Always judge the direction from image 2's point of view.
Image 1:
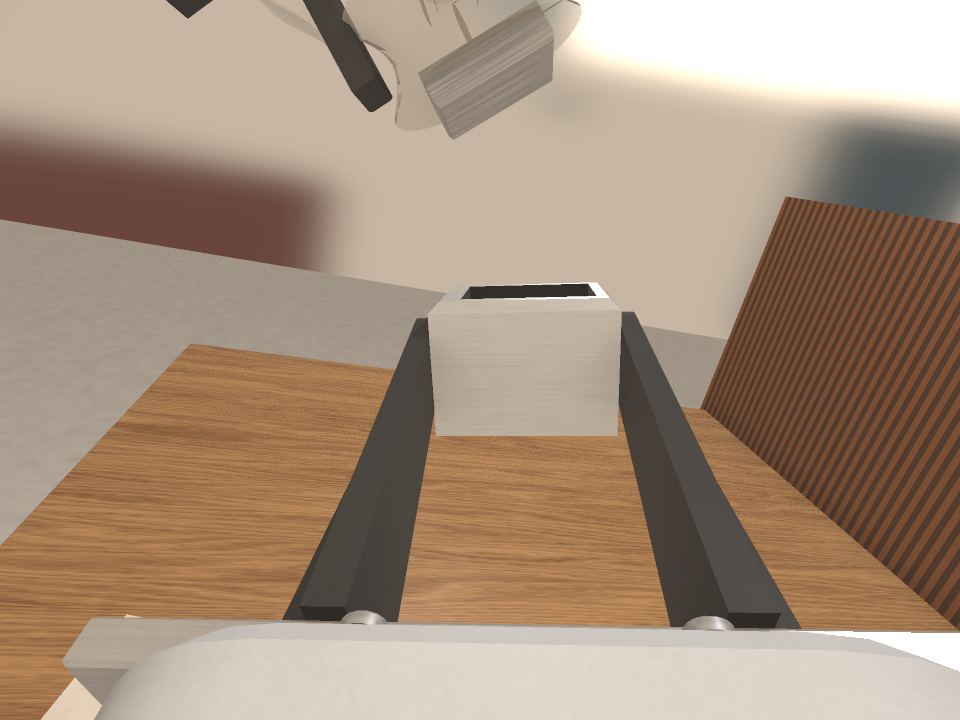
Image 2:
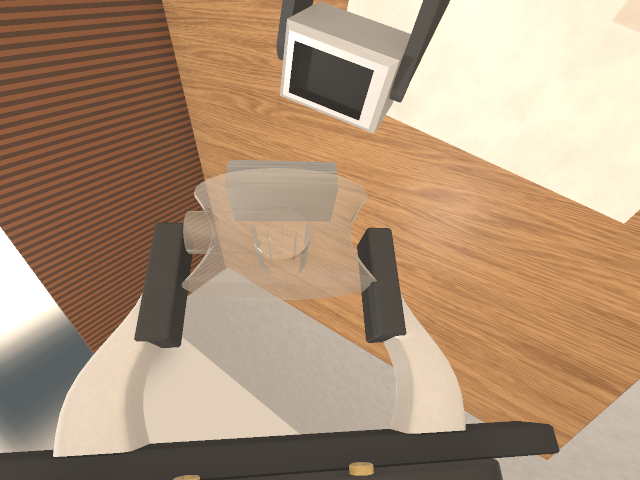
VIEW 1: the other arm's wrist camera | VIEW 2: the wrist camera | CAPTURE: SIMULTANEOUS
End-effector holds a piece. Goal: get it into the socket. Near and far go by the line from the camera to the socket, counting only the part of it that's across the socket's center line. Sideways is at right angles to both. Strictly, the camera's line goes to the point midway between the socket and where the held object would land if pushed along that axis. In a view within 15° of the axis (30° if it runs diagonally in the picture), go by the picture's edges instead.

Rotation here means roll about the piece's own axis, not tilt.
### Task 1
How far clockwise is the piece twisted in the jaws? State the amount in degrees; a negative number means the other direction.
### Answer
-3
